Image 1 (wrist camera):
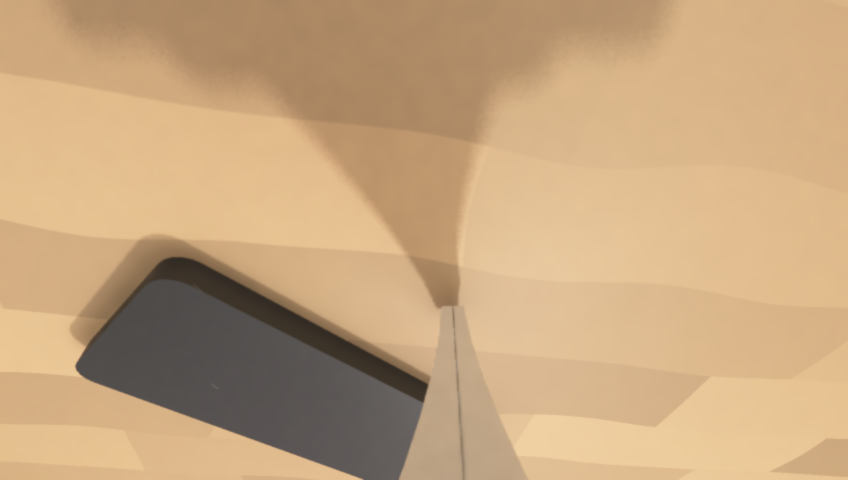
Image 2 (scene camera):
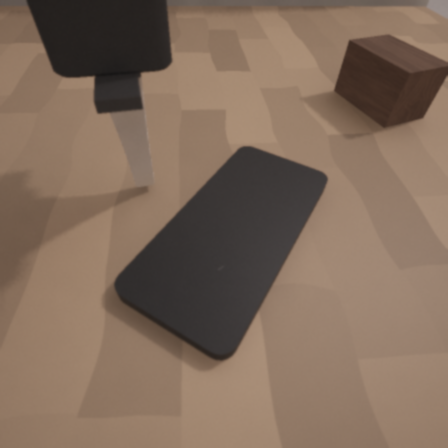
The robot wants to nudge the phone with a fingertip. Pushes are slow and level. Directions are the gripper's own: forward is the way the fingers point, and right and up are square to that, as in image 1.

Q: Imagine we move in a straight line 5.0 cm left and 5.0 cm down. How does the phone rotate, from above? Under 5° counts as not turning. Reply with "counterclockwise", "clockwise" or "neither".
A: neither

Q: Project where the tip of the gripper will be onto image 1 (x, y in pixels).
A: (317, 396)

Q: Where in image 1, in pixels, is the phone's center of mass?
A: (310, 400)
